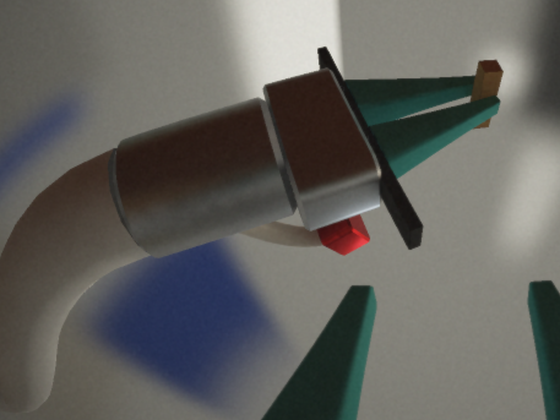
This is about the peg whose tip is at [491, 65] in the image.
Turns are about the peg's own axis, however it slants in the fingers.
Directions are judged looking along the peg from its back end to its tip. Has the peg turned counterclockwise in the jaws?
Yes

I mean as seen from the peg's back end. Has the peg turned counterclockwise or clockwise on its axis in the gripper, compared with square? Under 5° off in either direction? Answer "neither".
Counterclockwise

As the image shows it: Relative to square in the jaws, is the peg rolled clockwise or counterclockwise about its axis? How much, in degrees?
Clockwise, 13°

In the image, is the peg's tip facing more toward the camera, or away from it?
Toward
